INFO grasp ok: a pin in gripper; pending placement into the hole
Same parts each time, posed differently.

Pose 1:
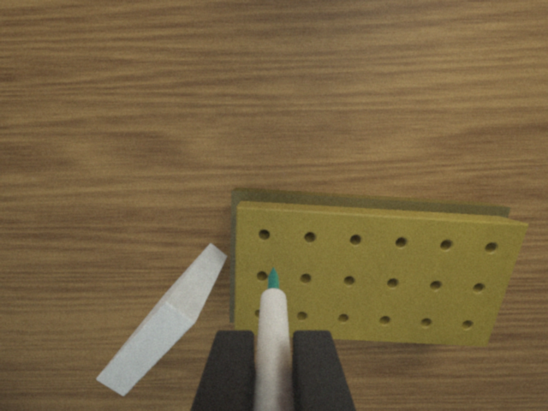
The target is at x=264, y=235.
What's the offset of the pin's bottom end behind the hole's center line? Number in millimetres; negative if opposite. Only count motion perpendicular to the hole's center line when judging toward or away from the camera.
0.8
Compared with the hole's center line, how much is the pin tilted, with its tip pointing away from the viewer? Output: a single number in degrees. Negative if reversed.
-6

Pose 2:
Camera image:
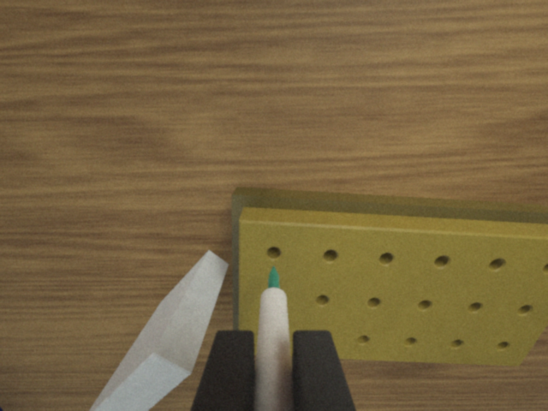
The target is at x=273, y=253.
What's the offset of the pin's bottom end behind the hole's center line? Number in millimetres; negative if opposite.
-1.1
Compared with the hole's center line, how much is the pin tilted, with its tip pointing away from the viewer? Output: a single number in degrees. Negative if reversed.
0

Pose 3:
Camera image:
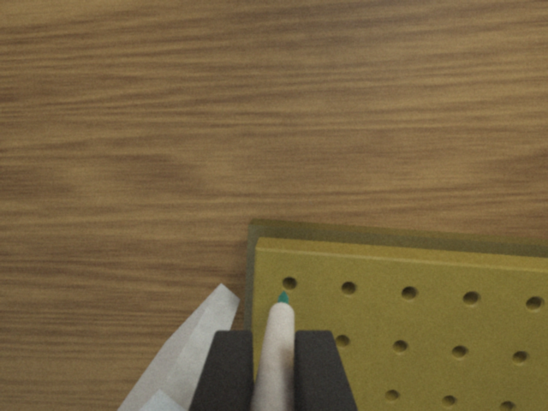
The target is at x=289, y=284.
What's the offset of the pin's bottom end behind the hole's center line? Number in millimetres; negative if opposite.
-0.2
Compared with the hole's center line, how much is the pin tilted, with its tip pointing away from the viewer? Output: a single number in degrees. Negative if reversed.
5

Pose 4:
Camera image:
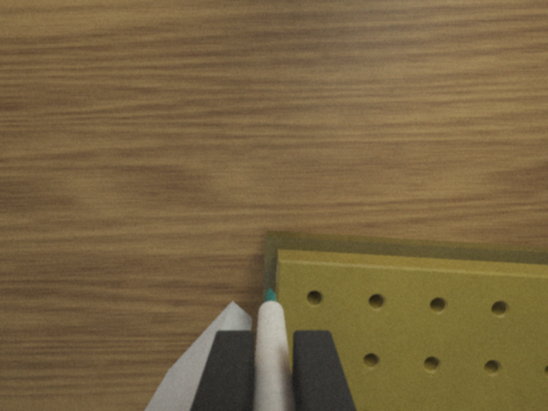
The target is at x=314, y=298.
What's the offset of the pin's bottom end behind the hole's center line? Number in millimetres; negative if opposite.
-8.2
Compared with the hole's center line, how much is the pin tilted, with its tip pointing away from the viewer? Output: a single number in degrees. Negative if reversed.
-2

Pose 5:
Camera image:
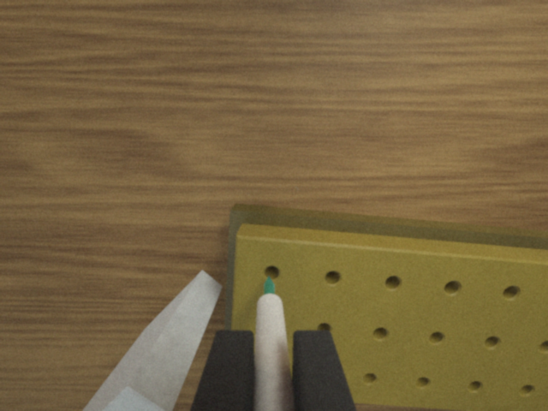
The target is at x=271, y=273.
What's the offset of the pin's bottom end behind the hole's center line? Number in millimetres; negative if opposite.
0.0
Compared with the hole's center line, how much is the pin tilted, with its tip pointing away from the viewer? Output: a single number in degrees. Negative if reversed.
0

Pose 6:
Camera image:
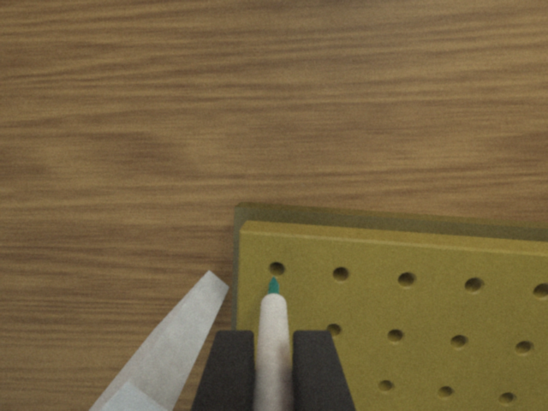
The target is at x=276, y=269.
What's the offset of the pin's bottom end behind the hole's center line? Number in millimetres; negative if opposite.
3.2
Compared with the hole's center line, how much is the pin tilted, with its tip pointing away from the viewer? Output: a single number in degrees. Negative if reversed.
-2

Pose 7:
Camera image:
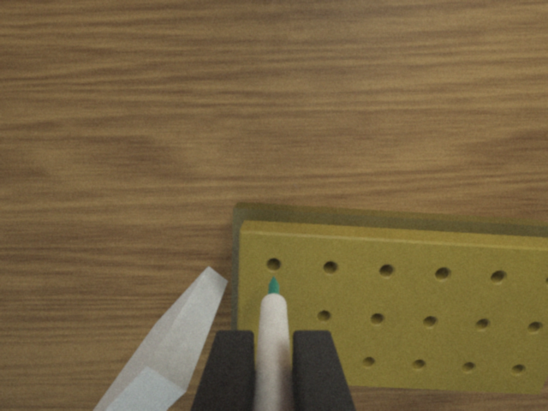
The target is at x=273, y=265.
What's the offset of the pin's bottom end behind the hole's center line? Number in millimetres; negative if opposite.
0.0
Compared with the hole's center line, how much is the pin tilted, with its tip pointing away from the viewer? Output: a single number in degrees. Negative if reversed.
0

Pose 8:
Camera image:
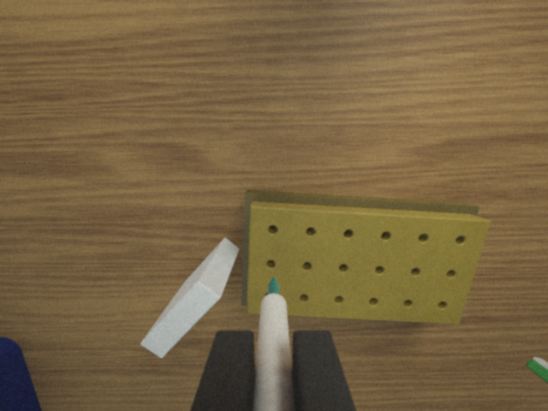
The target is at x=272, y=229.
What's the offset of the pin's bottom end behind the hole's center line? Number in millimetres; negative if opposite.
-0.2
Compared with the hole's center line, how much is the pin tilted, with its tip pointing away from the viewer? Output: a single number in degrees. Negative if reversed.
0
